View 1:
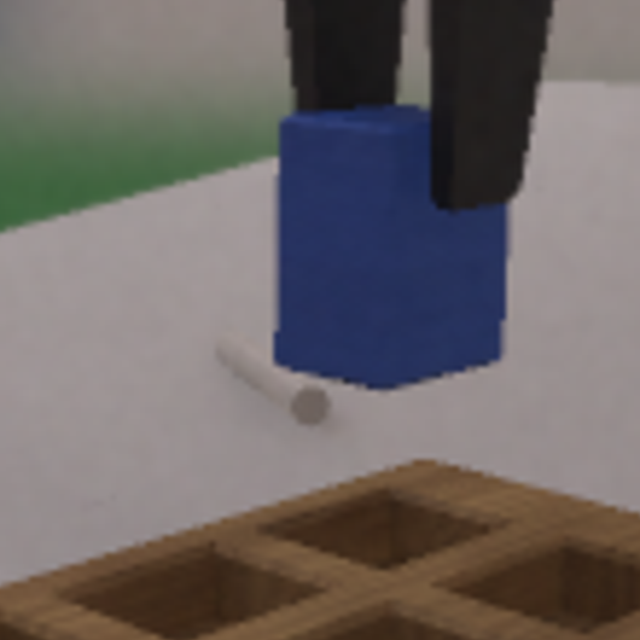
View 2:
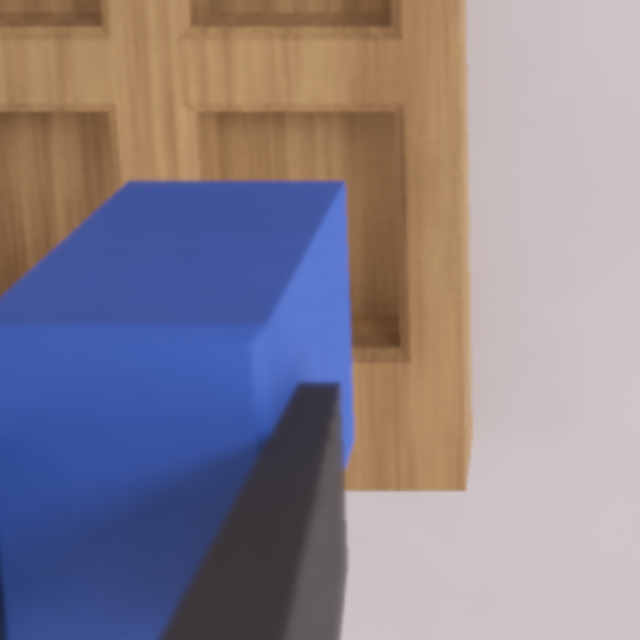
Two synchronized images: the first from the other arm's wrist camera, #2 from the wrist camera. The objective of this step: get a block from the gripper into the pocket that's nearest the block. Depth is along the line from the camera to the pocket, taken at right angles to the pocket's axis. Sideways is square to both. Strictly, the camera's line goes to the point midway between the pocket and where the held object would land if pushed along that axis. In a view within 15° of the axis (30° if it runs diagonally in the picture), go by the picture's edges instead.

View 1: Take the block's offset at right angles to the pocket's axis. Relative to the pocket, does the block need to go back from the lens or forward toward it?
Back from the lens, 0.8 mm.
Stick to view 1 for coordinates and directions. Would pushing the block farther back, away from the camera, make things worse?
No
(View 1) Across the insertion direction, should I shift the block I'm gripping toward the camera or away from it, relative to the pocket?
I should shift it away from the camera.
